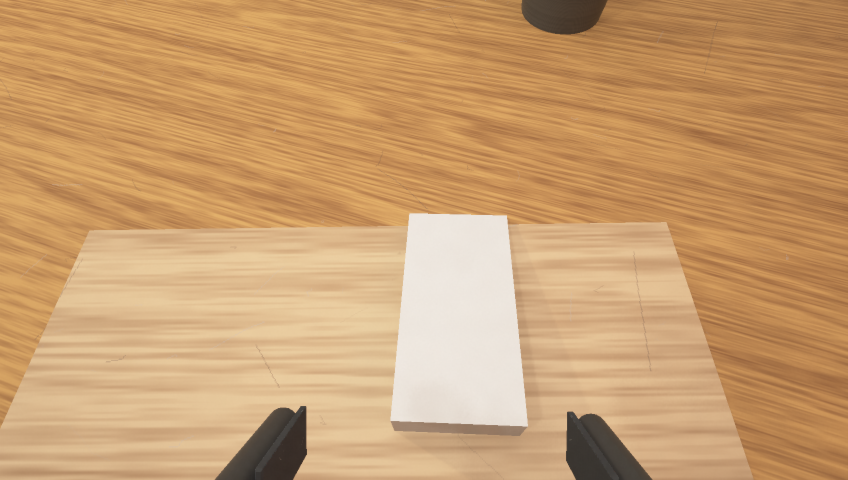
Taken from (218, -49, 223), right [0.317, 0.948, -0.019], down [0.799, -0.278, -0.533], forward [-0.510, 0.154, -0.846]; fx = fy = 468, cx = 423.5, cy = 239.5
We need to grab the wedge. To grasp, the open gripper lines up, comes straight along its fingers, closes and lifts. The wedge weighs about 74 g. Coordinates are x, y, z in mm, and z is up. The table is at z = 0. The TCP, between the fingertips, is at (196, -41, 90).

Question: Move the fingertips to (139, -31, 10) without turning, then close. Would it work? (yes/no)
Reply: no

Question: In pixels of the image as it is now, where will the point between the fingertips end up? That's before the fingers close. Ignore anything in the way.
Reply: (415, 336)

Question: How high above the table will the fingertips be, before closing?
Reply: 10 mm
